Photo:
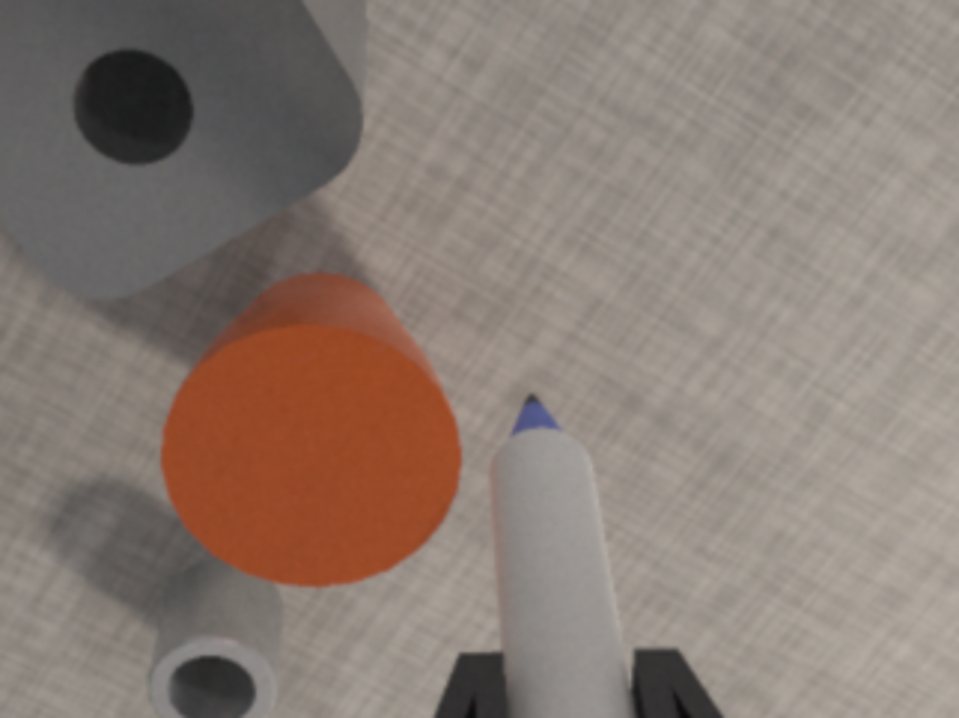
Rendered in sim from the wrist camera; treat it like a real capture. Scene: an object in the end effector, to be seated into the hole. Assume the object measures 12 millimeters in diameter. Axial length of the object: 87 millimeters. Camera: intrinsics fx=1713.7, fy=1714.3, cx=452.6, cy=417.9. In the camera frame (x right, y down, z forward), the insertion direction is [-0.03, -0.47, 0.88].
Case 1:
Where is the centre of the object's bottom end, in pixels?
(531, 397)
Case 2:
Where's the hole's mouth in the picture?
(133, 108)
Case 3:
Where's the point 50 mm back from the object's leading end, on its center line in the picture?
(559, 627)
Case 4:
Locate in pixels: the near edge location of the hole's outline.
(133, 49)
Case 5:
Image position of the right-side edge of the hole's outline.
(193, 112)
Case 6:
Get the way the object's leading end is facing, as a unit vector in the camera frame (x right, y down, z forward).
[-0.01, -0.47, 0.88]
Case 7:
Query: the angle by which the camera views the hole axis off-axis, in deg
19°
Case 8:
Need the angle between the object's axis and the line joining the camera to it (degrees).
28°
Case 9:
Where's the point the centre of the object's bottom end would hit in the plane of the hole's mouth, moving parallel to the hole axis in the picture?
(530, 393)
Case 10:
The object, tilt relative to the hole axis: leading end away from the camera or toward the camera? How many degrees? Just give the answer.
0°
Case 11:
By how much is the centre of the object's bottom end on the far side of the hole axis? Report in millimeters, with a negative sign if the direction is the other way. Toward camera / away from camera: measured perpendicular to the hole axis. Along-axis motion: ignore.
33.5
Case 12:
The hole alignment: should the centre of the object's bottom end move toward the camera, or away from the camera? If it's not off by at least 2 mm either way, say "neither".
Toward
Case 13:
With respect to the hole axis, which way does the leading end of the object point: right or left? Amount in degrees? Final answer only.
Right, 1°
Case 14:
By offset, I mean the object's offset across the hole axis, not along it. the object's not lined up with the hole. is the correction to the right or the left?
to the left
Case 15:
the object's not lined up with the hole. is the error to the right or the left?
to the right
